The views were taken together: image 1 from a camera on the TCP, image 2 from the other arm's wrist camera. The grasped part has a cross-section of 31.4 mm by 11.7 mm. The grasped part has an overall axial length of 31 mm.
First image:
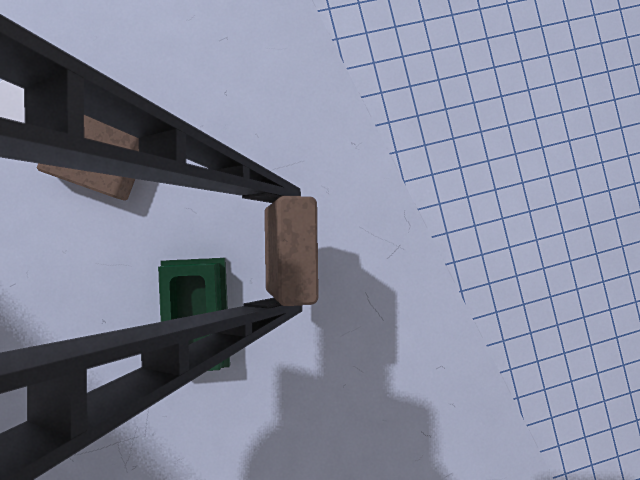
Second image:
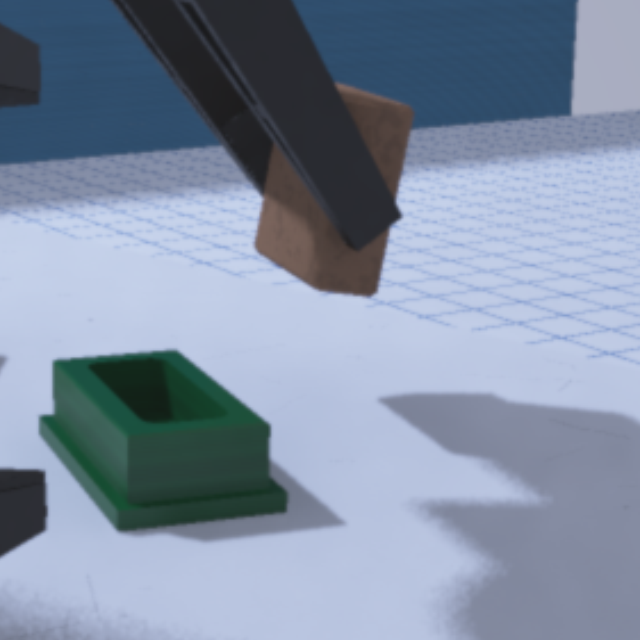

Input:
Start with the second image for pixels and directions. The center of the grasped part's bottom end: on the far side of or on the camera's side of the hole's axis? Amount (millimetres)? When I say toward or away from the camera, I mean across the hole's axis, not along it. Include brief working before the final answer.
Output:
The second image: leading end at x=312, y=273, hole at x=154, y=388
The first image: leading end at x=280, y=249, hole at x=188, y=318
Let g be the gap along the axis, d the offset away from the second image's camera, and s the offset to the right in the second image
s ≈ 24.8 mm
In the second image it looks 19.5 mm out along the axis: 0.96 g + 0.29 d - 0.01 s = 19.5
In the first image it looks -39.0 mm out along the axis: 0.29 g - 0.78 d - 0.55 s = -39.0
Solving: g = 9.7 mm, d = 36.1 mm
=> far side, 36.1 mm
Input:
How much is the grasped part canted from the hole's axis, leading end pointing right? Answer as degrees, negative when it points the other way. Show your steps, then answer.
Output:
Leading end at x=312, y=273
30 mm back along its center line: x=346, y=99
If it were straight, that would be at x=316, y=97
The difference has a component of 30.7 px right
At about 6.05 px/mm, that's 30.7 / 6.05 = 5.1 mm
Its back end leans asin(5.1 / 30) = 10° that way, so its leading end points left
=> -10
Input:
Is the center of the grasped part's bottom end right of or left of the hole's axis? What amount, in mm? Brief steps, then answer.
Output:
Leading end at x=312, y=273, hole at x=154, y=388
Gap along the axis ≈ 9.8 mm
Pushed straight in, it lands at x=310, y=329
Its miss has a component of 154.4 px right
Scale that way ≈ 6.22 px/mm
Offset = 154.4 / 6.22 = 24.8 mm
=> right, 24.8 mm
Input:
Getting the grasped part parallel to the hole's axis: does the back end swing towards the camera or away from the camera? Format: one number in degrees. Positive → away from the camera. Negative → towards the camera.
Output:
-3
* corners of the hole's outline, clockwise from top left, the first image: x=169, y=276, x=204, y=274, x=208, y=360, x=173, y=363
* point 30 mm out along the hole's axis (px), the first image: x=163, y=337
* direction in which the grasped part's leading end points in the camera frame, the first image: [-0.26, 0.00, 0.96]
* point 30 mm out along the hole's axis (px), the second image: x=155, y=193
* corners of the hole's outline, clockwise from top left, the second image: x=83, y=363, x=162, y=356, x=234, y=416, x=146, y=425
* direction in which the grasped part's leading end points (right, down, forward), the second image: [-0.17, 0.97, 0.18]
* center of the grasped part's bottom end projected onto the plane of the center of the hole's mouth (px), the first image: x=281, y=249
